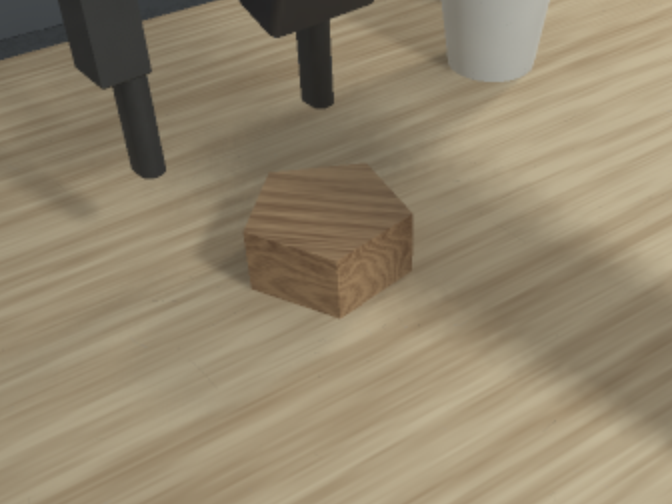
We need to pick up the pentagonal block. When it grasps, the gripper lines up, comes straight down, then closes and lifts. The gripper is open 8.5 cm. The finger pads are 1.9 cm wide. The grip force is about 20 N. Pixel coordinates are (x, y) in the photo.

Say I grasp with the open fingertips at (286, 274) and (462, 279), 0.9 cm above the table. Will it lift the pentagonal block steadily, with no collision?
No.
